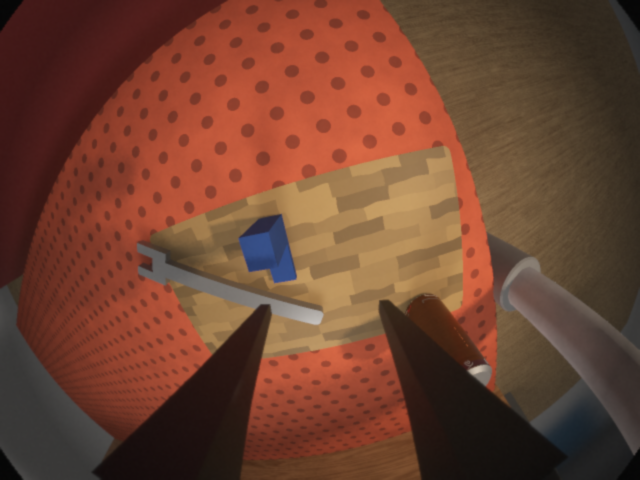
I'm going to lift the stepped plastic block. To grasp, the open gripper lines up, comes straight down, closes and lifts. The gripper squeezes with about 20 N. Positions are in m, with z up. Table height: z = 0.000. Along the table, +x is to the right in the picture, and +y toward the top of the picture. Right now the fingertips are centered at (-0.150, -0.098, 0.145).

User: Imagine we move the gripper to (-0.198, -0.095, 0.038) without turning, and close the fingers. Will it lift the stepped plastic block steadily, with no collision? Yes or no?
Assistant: Yes

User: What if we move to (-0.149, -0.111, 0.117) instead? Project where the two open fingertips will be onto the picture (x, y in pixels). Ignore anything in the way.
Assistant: (282, 299) and (366, 296)

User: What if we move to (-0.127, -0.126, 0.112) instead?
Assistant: (319, 315) and (395, 310)
